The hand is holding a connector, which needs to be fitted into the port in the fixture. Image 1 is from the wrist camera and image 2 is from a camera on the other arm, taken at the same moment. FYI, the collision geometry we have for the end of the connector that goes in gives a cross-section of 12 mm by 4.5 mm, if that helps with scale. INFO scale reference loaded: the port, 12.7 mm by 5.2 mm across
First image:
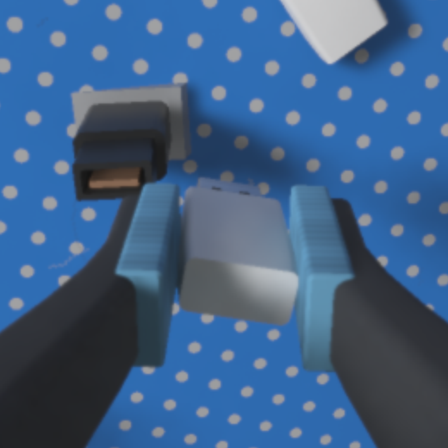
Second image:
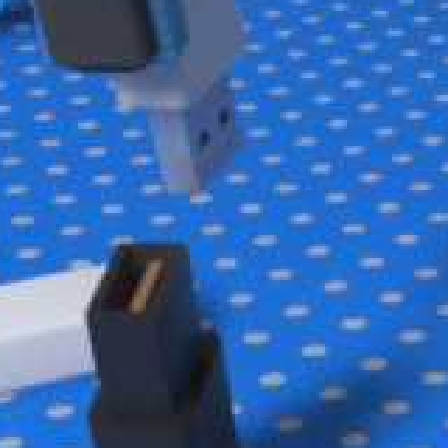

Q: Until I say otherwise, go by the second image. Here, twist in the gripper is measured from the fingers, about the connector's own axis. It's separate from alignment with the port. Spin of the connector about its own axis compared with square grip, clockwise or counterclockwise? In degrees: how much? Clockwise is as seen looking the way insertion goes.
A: clockwise, 10 deg

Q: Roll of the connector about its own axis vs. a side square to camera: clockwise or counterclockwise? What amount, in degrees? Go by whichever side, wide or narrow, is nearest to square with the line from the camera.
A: clockwise, 31 deg

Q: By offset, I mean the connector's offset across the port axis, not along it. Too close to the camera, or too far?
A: Too far.

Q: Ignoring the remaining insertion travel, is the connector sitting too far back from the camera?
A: Yes.

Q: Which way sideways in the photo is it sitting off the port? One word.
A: right

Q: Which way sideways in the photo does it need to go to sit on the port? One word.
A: left

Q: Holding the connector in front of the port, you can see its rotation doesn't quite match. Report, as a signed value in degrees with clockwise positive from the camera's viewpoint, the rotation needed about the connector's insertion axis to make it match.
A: -13 degrees

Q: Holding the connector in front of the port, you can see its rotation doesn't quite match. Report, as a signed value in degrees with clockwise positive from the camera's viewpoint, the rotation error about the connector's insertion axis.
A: +13 degrees

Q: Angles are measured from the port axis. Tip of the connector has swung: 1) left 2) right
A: 2
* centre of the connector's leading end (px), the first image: [227, 192]
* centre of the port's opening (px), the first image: [113, 181]
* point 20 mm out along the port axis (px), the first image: [99, 226]
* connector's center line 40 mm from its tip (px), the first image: [238, 287]
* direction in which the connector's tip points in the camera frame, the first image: [0.00, -0.32, 0.95]
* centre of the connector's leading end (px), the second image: [206, 170]
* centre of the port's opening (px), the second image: [137, 278]
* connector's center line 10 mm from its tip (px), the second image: [188, 92]
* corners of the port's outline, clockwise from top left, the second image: [127, 248], [173, 249], [147, 310], [98, 310]
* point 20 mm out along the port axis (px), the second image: [105, 115]
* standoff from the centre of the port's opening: 1 mm
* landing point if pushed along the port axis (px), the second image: [207, 179]
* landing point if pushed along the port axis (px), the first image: [227, 189]
